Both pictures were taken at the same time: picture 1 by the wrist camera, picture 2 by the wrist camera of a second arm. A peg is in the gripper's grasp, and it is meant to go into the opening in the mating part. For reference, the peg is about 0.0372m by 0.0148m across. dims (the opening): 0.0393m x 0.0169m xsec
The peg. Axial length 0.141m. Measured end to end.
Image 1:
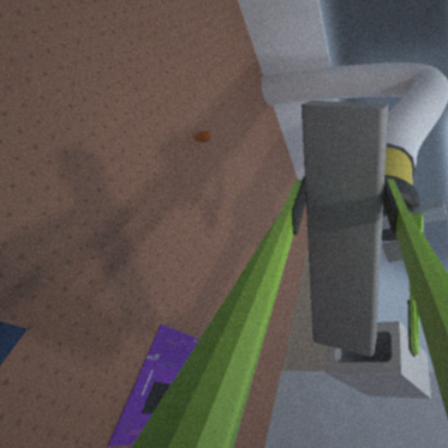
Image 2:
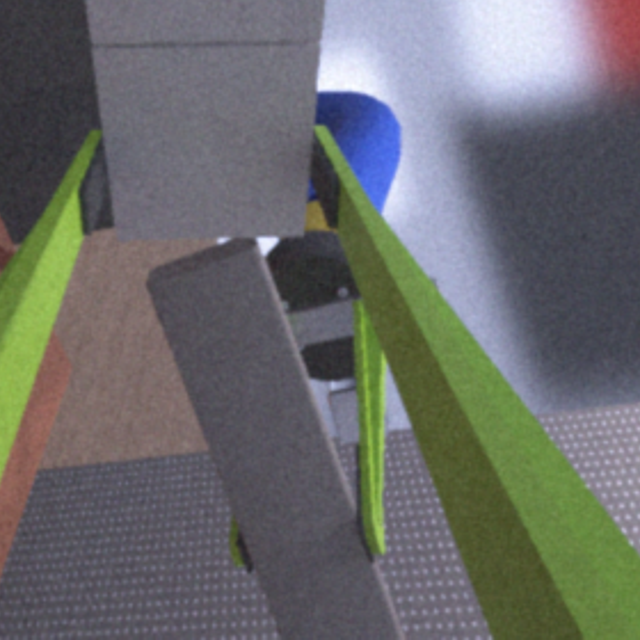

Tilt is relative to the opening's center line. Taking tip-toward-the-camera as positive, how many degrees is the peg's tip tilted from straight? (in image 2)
-25.5 degrees
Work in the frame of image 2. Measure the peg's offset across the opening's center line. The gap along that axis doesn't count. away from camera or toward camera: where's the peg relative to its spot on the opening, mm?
away from camera, 1.1 mm
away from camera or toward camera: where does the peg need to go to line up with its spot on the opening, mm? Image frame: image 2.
toward camera, 1.1 mm
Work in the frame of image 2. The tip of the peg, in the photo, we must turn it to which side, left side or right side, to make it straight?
right
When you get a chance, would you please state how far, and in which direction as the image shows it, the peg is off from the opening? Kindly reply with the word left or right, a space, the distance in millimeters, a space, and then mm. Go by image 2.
left 2.8 mm
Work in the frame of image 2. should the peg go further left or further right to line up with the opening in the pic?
further right
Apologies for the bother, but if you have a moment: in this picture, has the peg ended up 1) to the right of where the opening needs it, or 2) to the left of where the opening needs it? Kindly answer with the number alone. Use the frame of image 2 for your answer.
2
